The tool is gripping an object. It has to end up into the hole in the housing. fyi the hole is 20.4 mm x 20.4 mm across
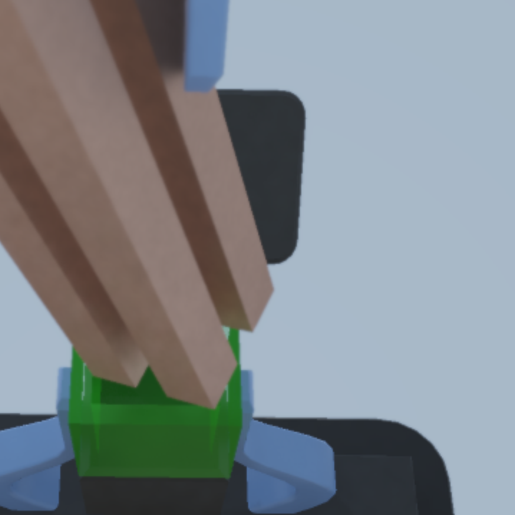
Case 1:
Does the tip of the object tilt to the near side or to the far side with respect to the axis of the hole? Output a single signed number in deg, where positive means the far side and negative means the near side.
-3.5
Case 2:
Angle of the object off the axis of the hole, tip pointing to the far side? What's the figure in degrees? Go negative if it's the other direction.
-3.5
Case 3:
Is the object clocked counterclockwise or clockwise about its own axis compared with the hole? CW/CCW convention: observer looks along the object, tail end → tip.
Clockwise
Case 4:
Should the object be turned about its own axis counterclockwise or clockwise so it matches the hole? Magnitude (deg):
Counterclockwise, 26.3 deg
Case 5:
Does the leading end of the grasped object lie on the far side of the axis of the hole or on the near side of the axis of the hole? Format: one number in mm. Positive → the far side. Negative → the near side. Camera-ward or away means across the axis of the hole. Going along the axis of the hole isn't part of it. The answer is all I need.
-7
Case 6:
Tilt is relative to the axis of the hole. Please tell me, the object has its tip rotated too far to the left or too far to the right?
Too far to the right.
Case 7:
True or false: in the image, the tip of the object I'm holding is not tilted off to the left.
True
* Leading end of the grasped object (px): [182, 333]
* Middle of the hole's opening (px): [156, 349]
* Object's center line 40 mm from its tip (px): [65, 92]
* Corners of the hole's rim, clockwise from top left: [95, 295], [217, 297], [220, 405], [90, 403]
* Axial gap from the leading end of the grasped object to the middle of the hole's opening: 15 mm
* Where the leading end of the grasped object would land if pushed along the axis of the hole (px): [178, 385]
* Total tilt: 19.5 deg
